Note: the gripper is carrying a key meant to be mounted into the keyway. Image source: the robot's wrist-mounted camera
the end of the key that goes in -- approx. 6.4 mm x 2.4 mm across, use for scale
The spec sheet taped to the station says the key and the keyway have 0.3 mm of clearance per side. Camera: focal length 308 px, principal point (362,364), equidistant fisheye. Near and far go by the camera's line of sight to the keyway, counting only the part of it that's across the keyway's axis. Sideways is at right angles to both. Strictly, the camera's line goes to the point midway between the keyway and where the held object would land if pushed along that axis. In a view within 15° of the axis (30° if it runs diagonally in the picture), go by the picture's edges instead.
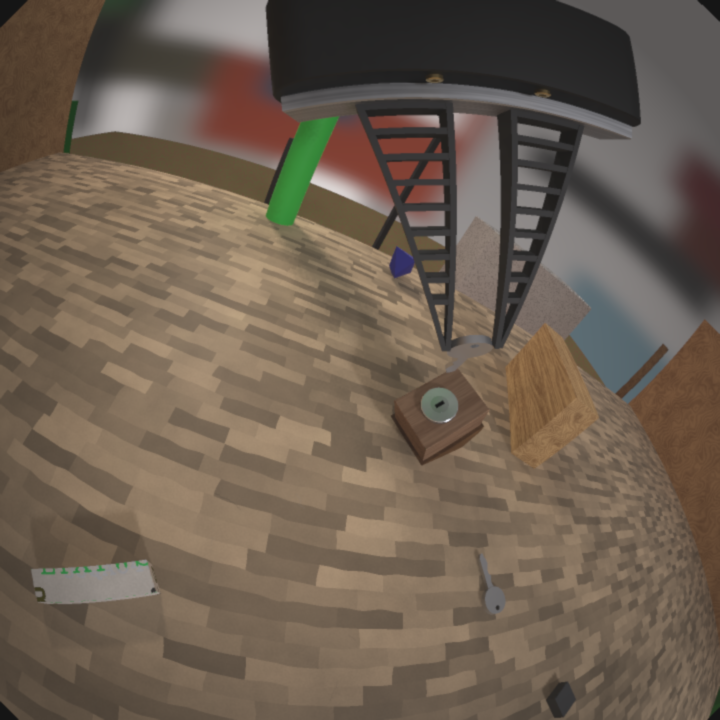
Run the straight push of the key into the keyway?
Not yet. Swing the key's tail end 11° left and 11° to the far side, pivoting on its tip. Roll it 27° counterclockwise, as seen from its tail end. Move the key 0.6 mm right. Then push it straight in.
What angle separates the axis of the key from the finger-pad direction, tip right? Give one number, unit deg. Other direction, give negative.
-5
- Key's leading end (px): (447,370)
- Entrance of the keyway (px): (439,404)
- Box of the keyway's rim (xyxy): [434, 400, 445, 408]
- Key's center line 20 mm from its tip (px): (458,358)
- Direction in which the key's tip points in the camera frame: [-0.01, 0.29, 0.96]
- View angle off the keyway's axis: 24°
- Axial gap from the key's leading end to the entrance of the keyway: 45.1 mm
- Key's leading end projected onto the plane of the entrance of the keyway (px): (438,403)
